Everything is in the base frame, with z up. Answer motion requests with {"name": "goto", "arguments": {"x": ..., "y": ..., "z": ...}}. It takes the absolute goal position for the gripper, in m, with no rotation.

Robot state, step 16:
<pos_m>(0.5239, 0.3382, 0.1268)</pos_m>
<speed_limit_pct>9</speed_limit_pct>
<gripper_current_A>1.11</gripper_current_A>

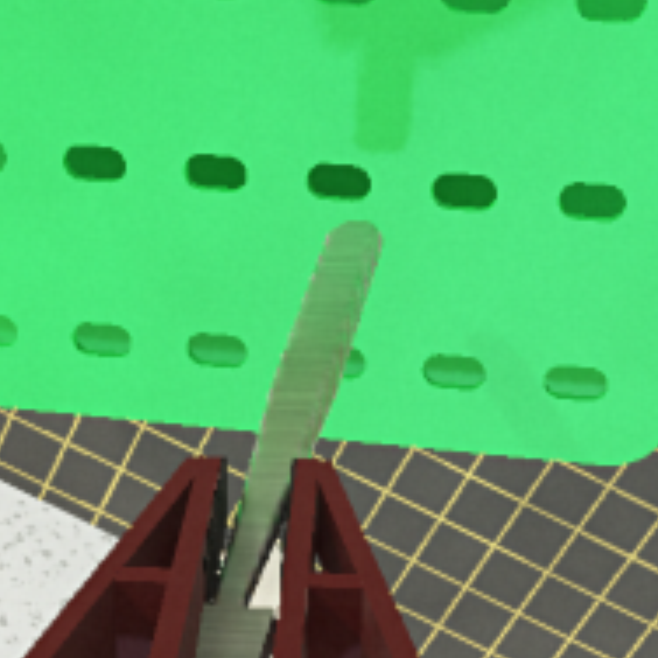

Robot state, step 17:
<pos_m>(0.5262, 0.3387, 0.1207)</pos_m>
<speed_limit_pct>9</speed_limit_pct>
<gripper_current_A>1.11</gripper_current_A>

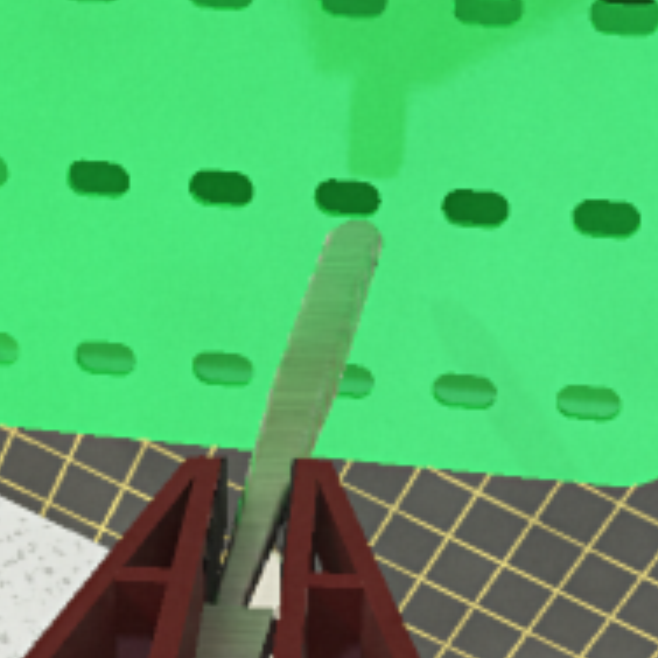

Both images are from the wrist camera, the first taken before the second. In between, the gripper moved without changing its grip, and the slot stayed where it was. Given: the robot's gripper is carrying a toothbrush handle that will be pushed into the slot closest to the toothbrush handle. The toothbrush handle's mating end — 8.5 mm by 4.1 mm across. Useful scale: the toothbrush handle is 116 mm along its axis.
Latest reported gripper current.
1.11 A
